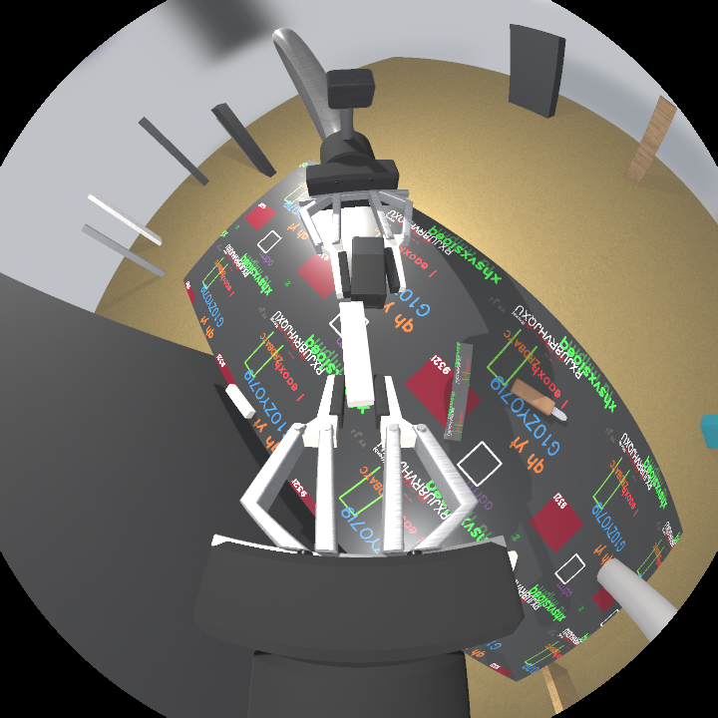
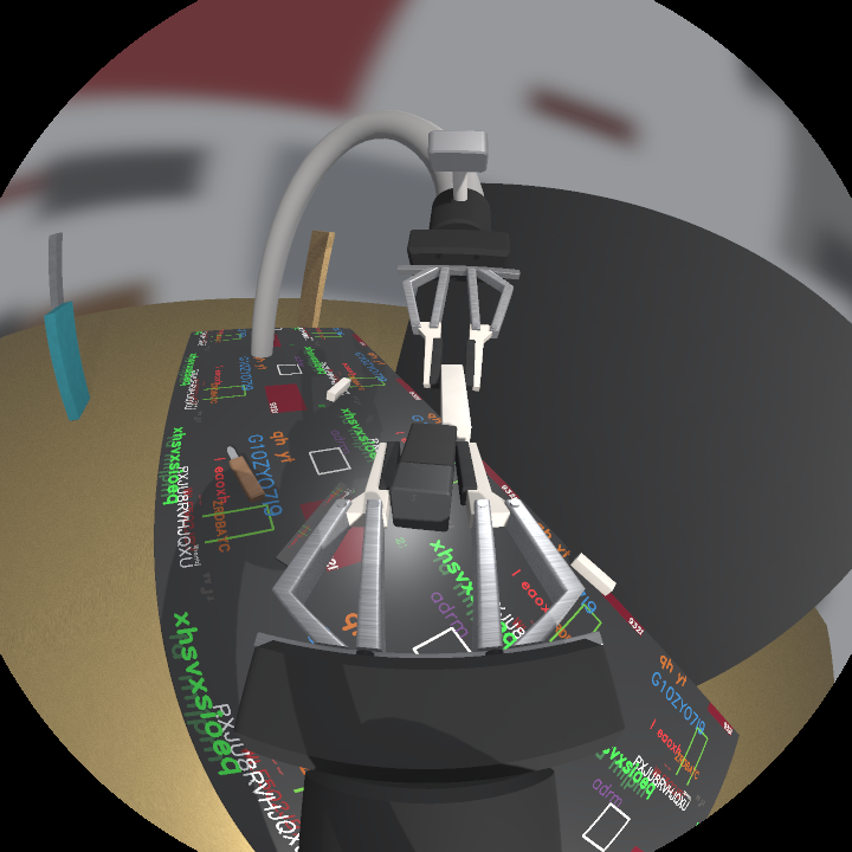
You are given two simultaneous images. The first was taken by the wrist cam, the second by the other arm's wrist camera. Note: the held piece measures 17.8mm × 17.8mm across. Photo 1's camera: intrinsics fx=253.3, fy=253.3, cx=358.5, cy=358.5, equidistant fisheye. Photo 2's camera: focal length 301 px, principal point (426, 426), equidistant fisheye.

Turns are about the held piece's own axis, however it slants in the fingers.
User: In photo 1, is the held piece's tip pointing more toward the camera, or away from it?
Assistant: Away
